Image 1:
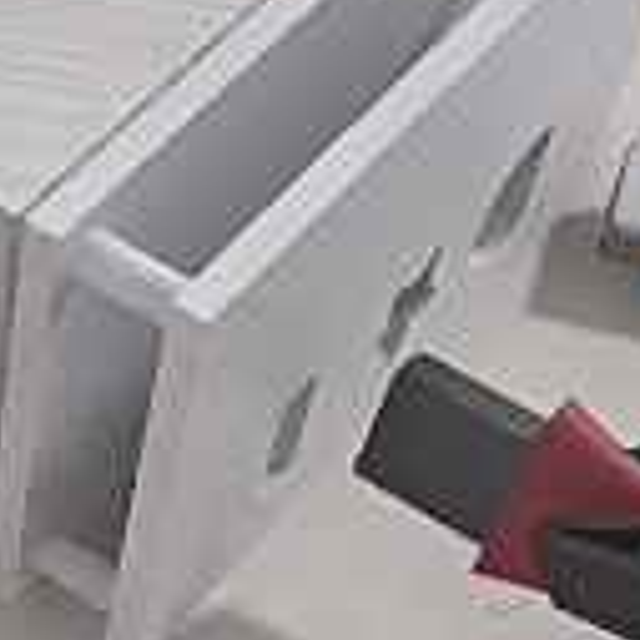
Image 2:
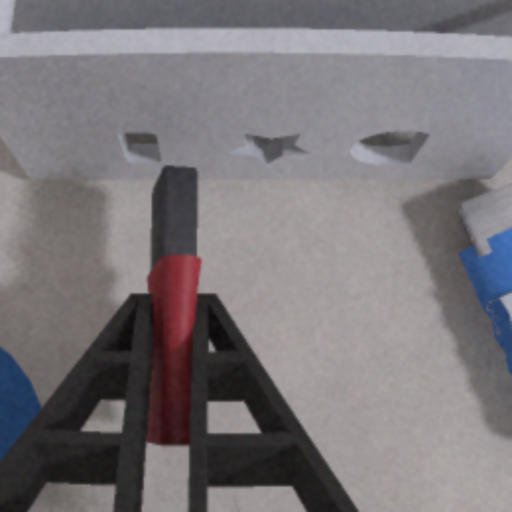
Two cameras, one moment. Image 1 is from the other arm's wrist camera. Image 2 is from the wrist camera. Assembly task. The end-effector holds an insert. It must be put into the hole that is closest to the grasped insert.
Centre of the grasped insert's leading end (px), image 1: [385, 411]
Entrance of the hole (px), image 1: [287, 438]
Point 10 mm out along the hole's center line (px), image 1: [361, 481]
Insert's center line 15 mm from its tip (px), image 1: [500, 477]
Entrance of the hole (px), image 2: [140, 148]
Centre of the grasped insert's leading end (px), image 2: [174, 178]
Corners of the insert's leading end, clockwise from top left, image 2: [164, 165], [197, 167], [183, 191], [152, 189]
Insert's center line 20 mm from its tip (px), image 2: [172, 283]
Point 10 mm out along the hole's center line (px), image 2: [139, 196]
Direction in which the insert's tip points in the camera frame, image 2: [-0.01, -0.95, 0.31]
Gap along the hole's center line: 8 mm
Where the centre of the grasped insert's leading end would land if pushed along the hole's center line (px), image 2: [174, 141]
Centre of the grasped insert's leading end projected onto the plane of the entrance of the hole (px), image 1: [327, 379]
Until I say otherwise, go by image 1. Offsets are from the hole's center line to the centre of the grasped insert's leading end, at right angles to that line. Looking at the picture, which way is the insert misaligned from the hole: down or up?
Up
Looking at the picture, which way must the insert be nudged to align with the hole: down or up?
Down
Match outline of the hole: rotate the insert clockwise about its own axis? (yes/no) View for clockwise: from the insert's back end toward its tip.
No
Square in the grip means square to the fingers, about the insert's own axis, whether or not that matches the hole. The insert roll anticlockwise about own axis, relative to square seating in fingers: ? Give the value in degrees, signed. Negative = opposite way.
-14
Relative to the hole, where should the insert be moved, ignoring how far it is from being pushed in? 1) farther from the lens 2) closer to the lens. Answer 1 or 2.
2
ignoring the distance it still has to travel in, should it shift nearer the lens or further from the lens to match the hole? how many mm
nearer the lens, 2 mm
